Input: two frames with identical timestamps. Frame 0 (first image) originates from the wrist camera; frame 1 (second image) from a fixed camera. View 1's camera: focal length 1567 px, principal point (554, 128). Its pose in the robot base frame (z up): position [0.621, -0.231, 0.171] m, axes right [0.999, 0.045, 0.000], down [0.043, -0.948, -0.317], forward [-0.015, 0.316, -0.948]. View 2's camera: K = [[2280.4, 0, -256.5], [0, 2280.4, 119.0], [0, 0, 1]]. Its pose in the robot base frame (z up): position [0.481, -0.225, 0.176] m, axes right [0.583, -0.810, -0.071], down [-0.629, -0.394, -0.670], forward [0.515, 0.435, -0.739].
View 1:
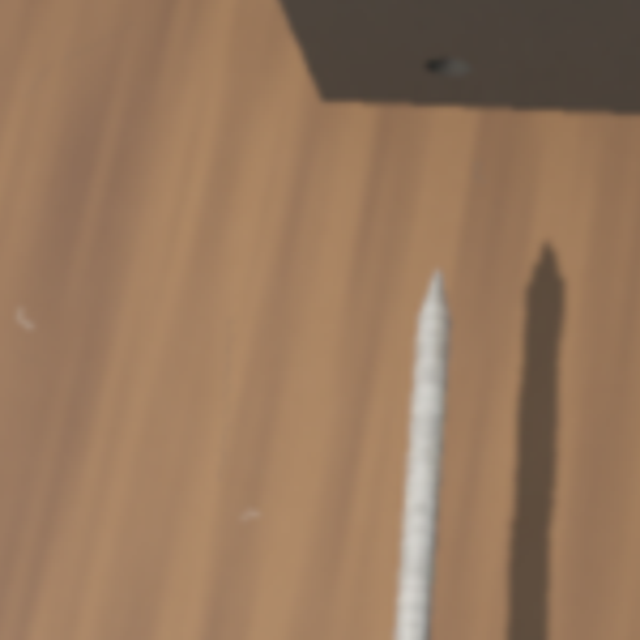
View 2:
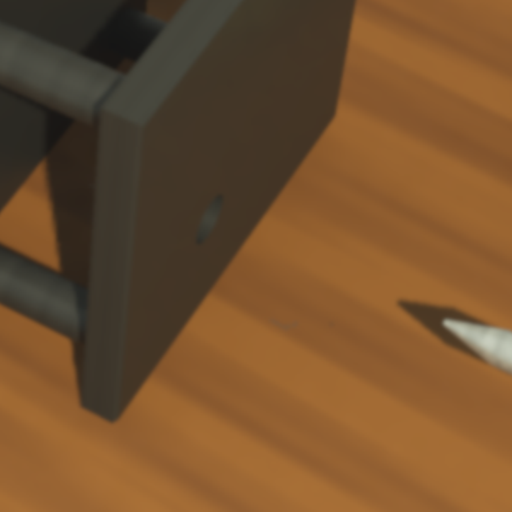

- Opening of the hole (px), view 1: (447, 67)
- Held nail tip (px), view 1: (438, 271)
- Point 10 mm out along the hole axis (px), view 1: (441, 156)
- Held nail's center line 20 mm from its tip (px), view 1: (424, 470)
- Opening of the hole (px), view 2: (209, 219)
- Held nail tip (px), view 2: (444, 321)
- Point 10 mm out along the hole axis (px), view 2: (310, 265)
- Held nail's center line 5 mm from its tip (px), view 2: (499, 347)
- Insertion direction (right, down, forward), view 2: [-0.81, -0.39, 0.44]
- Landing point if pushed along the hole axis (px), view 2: (212, 215)
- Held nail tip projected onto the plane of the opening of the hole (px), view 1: (452, 67)
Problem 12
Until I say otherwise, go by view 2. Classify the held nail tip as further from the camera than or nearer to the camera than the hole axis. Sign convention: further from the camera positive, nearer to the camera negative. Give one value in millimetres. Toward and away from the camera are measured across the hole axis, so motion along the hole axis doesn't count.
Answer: 0
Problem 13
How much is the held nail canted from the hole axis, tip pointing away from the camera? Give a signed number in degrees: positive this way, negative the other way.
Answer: -0.3
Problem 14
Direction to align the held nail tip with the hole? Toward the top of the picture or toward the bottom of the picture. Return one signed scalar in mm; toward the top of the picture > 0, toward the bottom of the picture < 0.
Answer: 0
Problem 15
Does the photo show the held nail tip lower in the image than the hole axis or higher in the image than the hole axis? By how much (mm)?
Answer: 0 mm
